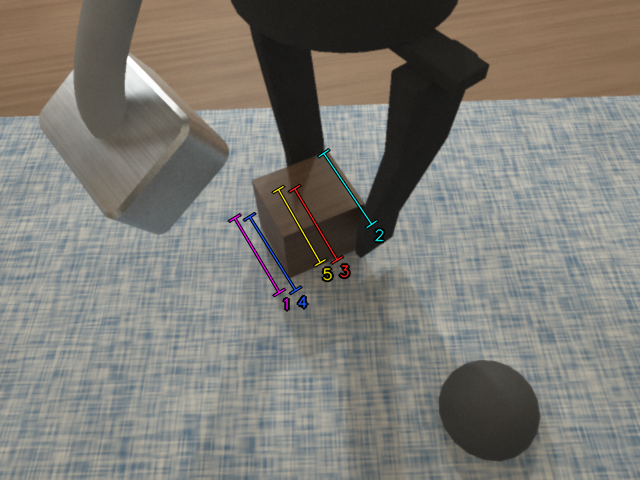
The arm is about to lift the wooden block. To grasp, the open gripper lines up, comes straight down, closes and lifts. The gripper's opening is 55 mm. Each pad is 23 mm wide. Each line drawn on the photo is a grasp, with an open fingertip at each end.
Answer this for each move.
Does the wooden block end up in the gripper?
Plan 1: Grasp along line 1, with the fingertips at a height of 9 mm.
No
